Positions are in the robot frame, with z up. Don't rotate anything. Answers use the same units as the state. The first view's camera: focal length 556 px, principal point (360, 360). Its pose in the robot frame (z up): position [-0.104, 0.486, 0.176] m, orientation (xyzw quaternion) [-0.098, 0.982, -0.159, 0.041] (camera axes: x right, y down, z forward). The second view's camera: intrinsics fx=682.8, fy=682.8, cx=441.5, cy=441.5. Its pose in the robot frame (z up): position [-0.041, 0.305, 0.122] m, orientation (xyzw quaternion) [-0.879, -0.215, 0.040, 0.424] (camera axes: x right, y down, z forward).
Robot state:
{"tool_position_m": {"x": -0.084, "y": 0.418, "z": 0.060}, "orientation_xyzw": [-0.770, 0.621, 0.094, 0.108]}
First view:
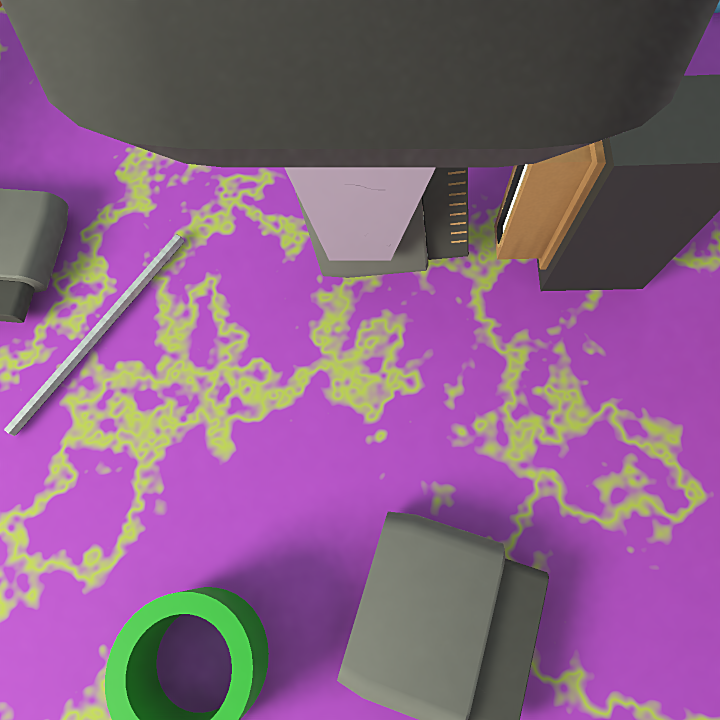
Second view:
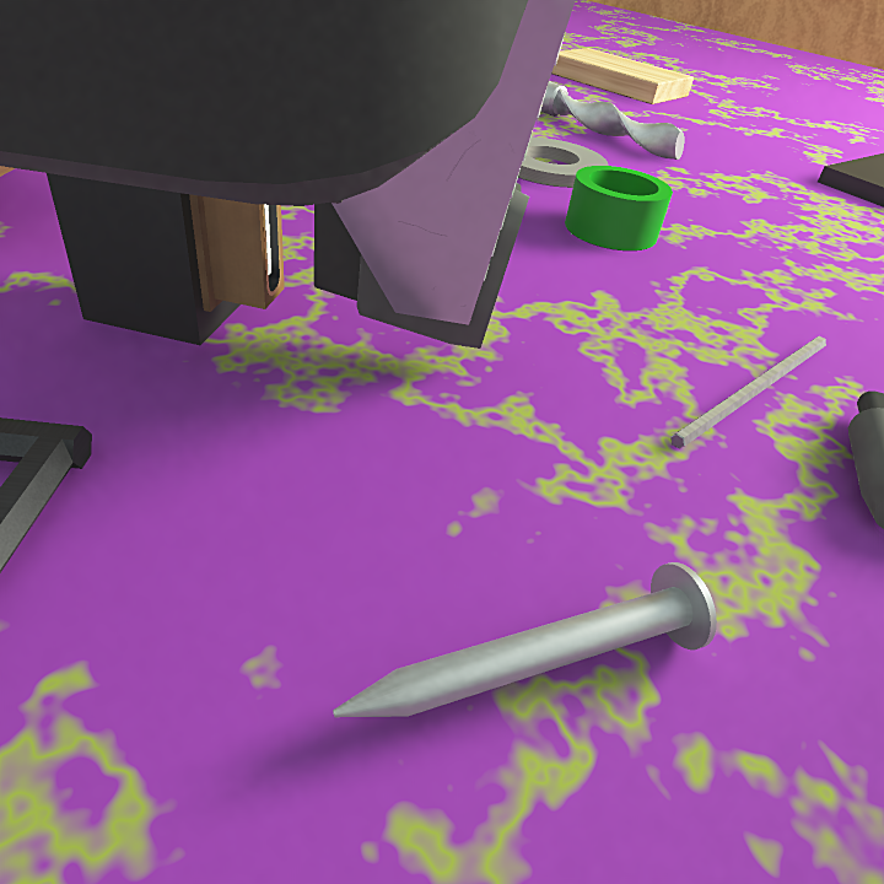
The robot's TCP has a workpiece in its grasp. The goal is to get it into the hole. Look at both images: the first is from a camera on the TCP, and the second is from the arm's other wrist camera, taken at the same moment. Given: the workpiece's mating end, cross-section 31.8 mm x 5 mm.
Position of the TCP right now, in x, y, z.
{"x": -0.084, "y": 0.418, "z": 0.060}
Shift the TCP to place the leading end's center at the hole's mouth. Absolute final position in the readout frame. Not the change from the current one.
{"x": -0.093, "y": 0.416, "z": 0.060}
